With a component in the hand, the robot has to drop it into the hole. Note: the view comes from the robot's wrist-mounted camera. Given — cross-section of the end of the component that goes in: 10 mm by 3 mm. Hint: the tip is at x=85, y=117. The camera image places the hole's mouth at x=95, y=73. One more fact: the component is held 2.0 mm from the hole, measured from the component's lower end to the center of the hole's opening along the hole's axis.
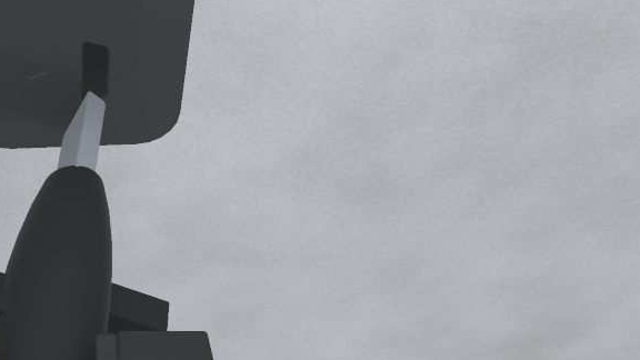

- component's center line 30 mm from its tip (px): x=55, y=291
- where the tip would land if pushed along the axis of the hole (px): x=84, y=107
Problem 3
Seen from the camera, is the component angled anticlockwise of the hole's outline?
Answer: No
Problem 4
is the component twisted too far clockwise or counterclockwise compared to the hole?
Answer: clockwise
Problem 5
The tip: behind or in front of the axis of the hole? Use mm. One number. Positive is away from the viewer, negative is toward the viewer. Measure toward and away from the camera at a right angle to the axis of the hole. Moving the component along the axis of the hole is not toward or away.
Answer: 5.9
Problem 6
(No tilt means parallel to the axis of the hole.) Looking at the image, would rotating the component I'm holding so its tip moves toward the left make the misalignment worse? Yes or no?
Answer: No
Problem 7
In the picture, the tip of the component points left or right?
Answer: right
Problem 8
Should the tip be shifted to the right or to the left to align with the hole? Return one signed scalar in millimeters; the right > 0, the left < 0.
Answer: 1.9
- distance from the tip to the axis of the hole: 6.2 mm
